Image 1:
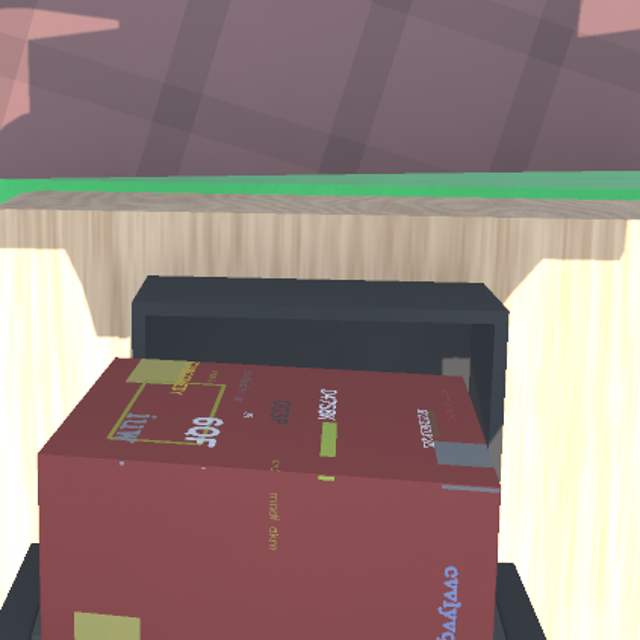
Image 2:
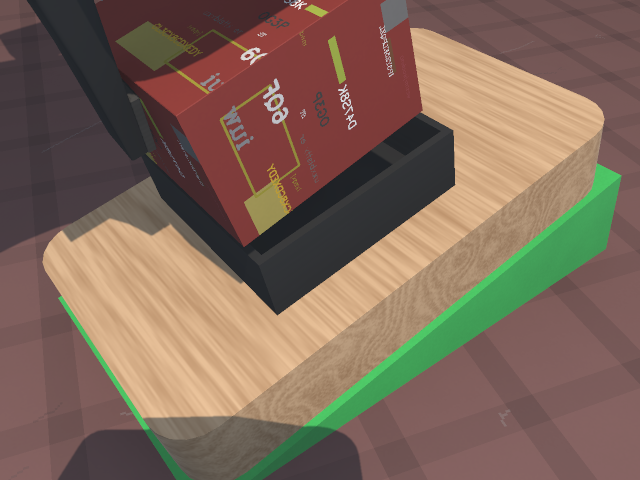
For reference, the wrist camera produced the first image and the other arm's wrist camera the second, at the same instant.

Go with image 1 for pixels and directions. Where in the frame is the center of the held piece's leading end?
(281, 529)
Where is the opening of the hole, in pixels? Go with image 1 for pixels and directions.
(314, 484)
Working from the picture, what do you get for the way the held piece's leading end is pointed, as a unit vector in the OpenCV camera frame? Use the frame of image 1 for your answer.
[0.15, -0.14, 0.98]
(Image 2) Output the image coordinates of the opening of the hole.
(287, 140)
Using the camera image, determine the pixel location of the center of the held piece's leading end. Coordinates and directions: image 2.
(270, 128)
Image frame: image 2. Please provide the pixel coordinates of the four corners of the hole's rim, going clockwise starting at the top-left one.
(148, 149), (306, 56), (441, 131), (261, 255)
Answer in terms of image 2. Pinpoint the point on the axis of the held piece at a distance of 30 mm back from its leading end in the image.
(230, 25)
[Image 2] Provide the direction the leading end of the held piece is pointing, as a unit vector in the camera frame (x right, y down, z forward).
[0.24, 0.63, 0.74]
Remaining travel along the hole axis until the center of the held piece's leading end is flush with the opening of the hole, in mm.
9.2 mm
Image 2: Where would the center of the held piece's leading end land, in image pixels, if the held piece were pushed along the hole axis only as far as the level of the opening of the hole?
(278, 156)
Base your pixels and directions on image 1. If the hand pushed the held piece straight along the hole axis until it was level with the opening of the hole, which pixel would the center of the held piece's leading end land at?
(281, 501)
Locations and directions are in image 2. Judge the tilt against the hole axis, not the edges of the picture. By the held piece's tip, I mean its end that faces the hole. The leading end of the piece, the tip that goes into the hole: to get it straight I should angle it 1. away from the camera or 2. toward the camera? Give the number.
2
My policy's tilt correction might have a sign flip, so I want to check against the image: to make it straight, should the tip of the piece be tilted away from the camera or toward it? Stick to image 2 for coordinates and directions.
The tip should be tilted toward the camera.
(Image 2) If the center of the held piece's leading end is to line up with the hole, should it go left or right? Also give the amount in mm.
Right, 3.4 mm
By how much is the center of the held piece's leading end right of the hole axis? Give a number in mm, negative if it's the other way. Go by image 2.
-3.4
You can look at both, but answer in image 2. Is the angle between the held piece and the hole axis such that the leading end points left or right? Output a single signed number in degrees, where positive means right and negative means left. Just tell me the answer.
4
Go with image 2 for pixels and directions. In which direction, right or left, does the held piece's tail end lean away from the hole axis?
Left
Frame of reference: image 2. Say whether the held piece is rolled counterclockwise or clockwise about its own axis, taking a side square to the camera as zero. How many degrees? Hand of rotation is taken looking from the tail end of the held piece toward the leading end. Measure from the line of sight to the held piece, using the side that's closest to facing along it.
Counterclockwise, 22°
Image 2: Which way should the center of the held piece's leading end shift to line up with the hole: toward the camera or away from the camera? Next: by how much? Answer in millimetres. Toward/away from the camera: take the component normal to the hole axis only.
Away, 5.4 mm
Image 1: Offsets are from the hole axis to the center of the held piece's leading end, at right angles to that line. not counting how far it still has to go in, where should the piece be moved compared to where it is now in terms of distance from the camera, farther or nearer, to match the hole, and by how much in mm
nearer, 3.0 mm
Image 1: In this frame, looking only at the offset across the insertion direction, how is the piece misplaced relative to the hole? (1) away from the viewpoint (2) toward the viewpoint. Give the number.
1
